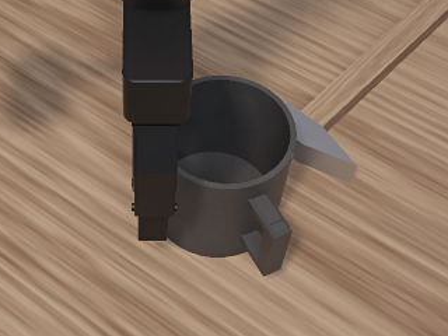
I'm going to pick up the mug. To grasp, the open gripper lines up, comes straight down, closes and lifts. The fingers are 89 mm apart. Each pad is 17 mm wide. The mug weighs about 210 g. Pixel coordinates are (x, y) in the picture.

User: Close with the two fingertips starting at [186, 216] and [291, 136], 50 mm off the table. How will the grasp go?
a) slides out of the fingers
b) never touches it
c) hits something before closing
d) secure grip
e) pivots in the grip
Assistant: d
